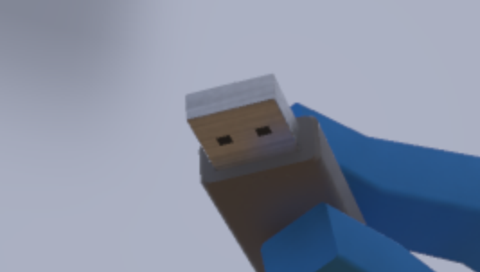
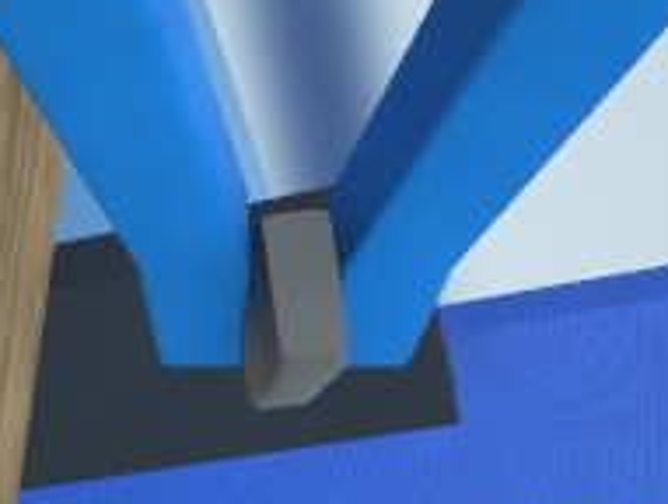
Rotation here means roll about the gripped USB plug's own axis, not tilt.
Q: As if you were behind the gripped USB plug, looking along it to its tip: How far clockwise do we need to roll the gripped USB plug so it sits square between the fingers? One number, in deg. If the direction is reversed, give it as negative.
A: 7

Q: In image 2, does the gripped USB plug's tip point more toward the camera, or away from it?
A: away

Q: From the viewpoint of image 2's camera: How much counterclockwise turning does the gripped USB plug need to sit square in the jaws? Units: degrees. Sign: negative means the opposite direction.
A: -7
